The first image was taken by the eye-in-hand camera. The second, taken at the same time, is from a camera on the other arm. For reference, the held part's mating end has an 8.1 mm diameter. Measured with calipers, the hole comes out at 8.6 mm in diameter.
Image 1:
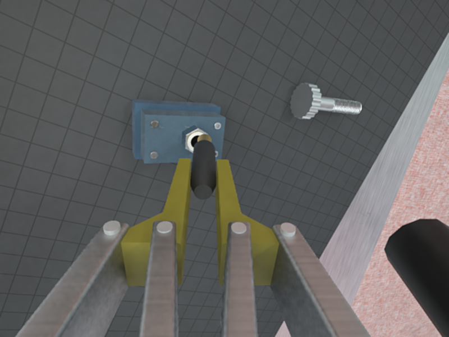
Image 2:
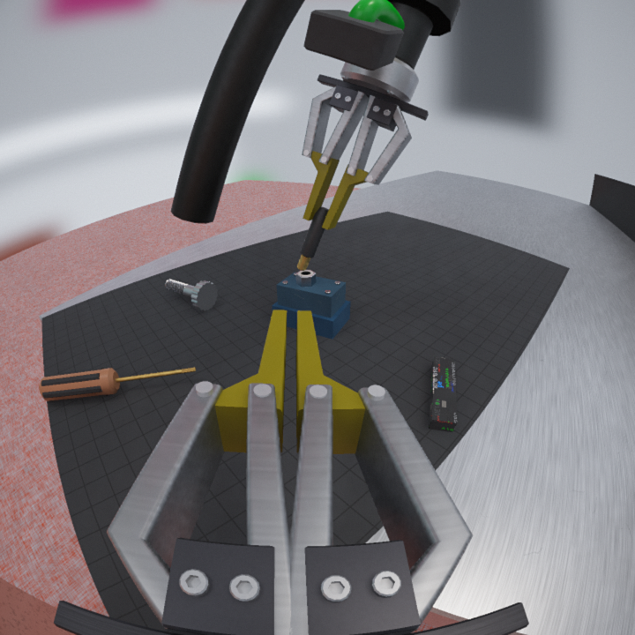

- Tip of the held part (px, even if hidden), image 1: (204, 139)
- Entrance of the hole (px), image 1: (197, 141)
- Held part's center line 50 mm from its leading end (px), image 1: (203, 185)
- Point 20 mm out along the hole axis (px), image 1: (208, 151)
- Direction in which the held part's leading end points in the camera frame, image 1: [-0.05, -0.49, 0.87]
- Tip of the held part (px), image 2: (301, 269)
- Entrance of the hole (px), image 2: (305, 273)
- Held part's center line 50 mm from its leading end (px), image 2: (322, 214)
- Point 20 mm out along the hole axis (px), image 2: (305, 250)
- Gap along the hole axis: 0.0043 m
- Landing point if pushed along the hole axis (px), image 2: (301, 273)
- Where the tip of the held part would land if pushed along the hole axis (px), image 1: (202, 137)
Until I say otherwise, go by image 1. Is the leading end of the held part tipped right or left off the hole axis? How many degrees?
Right, 19 degrees
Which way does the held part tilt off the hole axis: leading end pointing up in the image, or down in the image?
Up
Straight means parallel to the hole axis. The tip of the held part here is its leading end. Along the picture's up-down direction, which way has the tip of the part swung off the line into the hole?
Upward
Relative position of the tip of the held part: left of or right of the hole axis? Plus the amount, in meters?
Right, 0.0032 m
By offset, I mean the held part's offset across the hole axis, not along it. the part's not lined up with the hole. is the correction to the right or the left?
to the left
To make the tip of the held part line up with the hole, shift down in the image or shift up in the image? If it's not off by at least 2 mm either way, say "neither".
Down
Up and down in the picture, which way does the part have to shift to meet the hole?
Down
